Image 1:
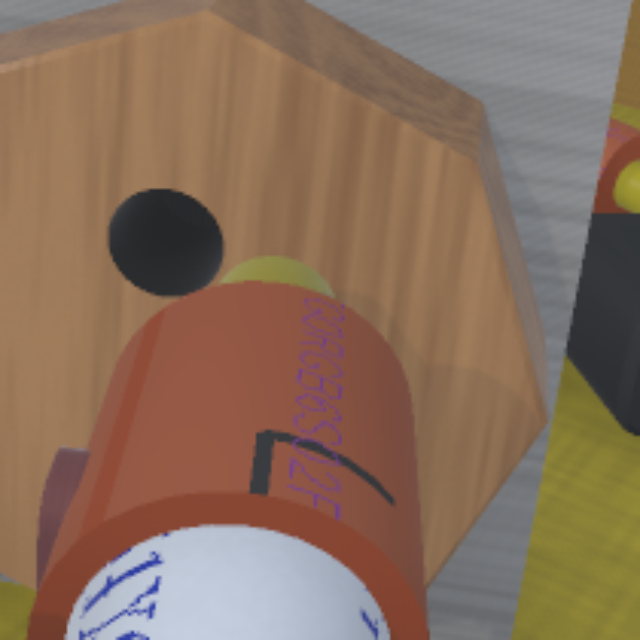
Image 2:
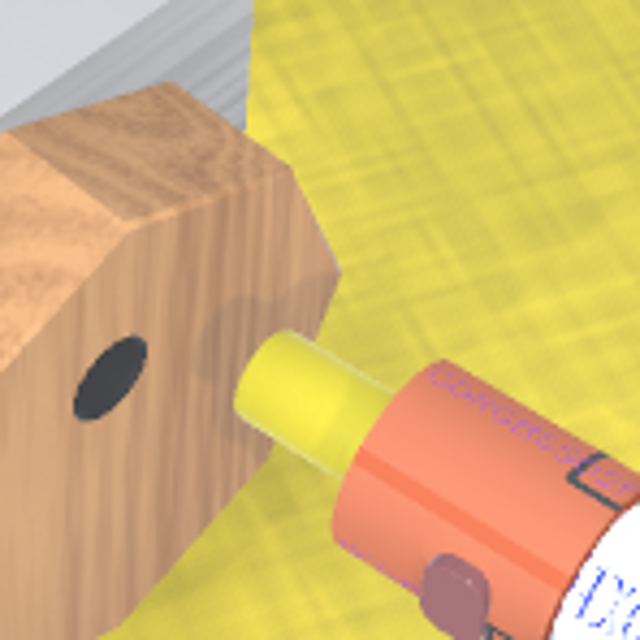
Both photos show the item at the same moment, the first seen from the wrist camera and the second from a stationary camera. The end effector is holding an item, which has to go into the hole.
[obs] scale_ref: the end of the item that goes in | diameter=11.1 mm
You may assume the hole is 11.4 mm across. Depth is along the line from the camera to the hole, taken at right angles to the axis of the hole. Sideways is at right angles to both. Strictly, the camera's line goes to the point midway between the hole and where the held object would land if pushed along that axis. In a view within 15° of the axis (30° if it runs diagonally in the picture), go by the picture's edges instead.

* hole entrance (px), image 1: (165, 243)
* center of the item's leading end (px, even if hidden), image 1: (274, 310)
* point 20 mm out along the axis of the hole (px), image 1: (104, 341)
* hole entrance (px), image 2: (110, 379)
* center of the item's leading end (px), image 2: (263, 372)
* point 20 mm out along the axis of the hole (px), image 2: (242, 485)
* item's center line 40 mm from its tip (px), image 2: (573, 564)
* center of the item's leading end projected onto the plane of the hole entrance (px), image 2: (190, 315)
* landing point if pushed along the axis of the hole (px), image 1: (294, 258)

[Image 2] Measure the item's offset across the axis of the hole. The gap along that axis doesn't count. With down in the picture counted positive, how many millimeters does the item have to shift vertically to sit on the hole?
11.0 mm

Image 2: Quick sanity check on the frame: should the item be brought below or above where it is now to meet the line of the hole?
Below

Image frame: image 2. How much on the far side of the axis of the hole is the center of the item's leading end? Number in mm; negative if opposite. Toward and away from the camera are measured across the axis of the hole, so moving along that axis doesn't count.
6.1

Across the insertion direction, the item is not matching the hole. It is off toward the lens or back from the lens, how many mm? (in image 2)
Back from the lens, 6.1 mm.

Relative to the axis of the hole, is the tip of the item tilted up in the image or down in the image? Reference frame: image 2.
down

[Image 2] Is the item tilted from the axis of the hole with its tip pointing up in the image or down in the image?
down
